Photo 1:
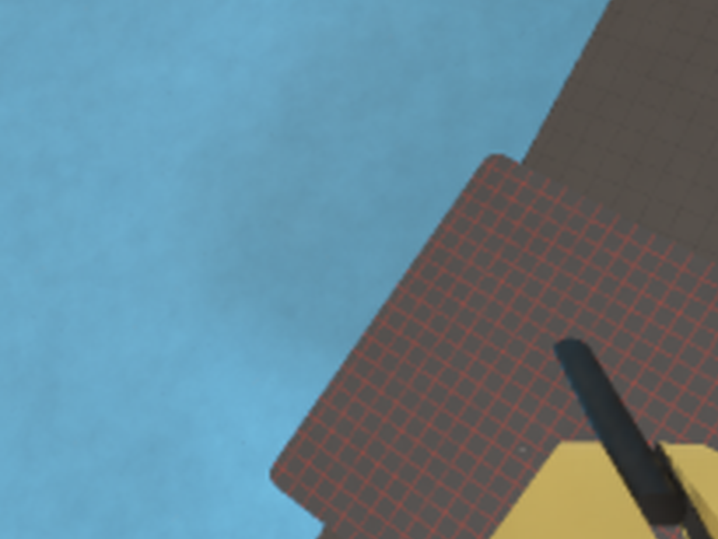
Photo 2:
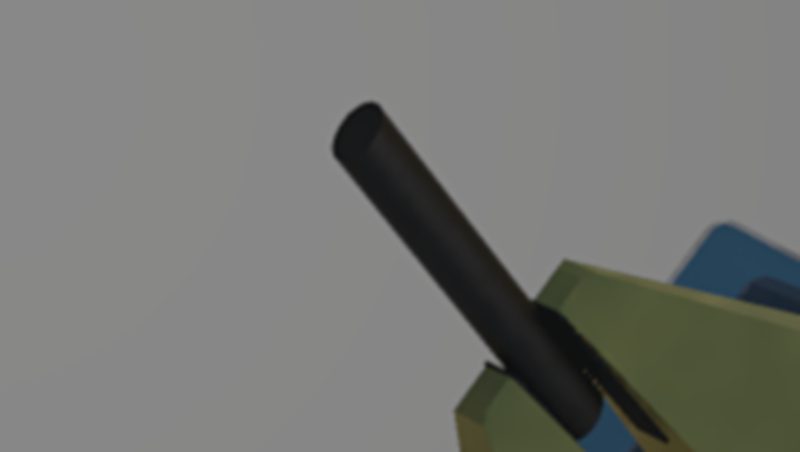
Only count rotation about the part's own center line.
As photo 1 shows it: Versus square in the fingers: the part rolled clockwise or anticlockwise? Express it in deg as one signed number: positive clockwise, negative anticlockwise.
18.5
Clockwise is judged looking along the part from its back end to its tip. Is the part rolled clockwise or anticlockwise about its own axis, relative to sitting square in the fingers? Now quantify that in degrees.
clockwise, 18.5°
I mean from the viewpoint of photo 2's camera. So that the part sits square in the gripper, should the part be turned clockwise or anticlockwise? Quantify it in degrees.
clockwise, 18.5°
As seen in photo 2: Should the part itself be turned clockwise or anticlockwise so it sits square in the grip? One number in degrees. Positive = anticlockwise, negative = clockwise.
-18.5
